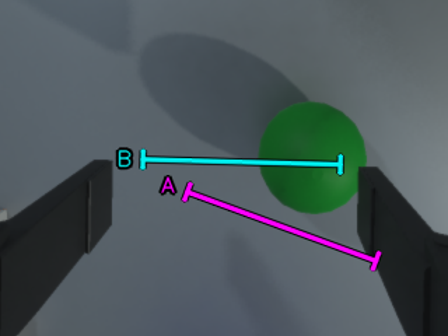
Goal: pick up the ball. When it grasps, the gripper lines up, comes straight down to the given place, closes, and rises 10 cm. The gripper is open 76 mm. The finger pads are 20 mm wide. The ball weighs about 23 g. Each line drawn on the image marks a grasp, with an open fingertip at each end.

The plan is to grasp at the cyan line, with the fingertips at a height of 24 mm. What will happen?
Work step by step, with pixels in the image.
Open fingertips: [143, 159] and [340, 164]
Way in: a finger hits the ball at [348, 170].
Answer: A finger hits the ball on the way in.
